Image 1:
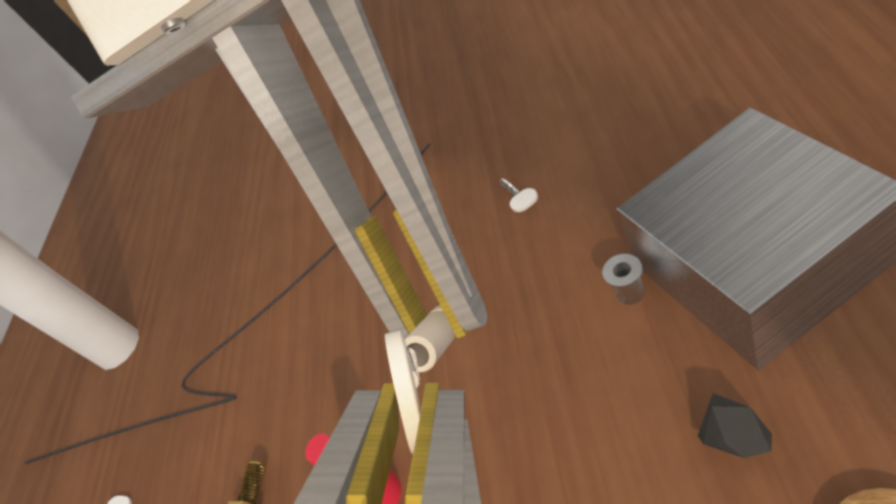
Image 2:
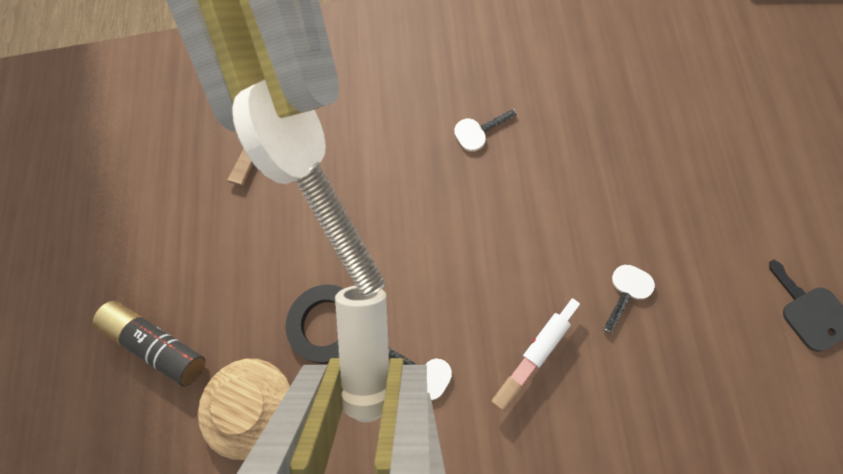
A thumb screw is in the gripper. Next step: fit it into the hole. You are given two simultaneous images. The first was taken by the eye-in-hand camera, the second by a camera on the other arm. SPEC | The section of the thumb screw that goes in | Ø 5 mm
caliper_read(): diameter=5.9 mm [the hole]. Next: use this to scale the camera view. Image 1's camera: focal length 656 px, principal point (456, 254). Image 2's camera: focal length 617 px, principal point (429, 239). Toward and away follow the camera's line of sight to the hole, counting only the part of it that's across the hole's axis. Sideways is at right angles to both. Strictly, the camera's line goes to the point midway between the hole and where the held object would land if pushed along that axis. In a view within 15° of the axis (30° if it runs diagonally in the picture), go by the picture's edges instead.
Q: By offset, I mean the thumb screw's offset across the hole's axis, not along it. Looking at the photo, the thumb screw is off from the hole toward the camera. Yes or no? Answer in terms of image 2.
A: Yes
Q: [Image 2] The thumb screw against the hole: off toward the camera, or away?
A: toward the camera
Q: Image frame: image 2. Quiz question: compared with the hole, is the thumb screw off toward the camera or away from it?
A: Toward it
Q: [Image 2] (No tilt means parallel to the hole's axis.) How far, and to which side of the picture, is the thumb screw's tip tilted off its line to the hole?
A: 25° to the right
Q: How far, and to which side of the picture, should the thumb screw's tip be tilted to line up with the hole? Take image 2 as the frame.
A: 25° to the left
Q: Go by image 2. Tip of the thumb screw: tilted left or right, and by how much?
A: Right by 25°
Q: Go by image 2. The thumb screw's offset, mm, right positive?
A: 2.2 mm
